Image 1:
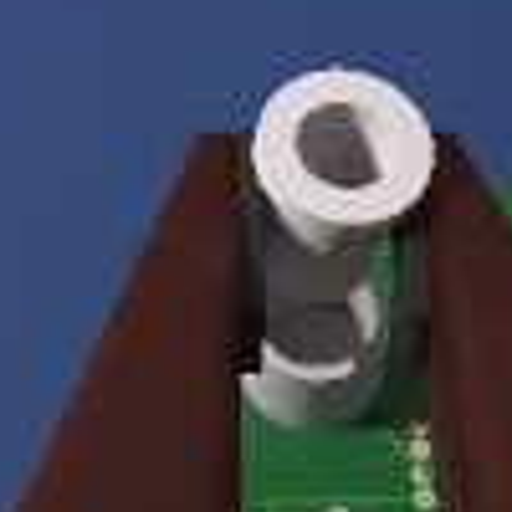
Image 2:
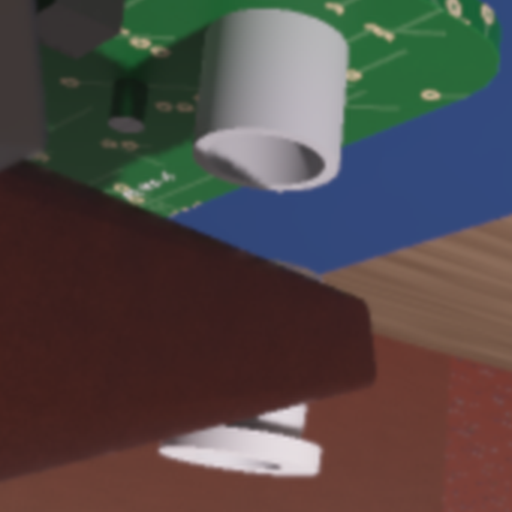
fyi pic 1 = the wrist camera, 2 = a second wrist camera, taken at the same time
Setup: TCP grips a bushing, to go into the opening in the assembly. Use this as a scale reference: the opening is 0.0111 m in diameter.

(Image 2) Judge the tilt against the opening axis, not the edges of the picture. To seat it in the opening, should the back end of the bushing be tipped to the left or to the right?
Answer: right
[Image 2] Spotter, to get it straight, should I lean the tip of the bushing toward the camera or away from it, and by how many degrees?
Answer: Away from the camera, 6°
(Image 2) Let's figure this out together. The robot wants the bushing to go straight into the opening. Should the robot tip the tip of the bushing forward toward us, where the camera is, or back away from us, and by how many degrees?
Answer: Back away from us, 6 degrees.
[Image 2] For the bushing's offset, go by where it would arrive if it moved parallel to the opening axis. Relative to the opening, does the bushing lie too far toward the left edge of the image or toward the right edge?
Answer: It lies too far toward the right edge.
